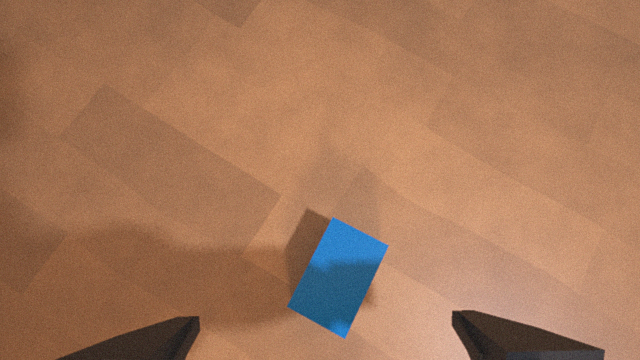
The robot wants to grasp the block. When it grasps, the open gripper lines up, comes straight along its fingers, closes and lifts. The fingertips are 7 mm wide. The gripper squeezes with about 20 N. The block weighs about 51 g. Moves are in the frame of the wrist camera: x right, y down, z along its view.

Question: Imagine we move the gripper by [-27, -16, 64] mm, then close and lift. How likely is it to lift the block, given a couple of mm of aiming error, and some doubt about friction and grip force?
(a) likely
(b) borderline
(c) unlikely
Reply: c

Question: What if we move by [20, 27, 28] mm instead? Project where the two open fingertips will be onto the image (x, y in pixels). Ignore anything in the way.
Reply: [256, 353] and [470, 348]

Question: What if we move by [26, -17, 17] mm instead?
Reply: [265, 273] and [492, 267]

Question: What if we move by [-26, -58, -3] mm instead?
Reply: [136, 189] and [391, 182]

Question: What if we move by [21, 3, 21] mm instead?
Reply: [256, 313] and [479, 308]

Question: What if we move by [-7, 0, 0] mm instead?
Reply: [184, 322] and [435, 317]

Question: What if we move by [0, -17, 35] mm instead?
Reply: [221, 265] and [427, 260]
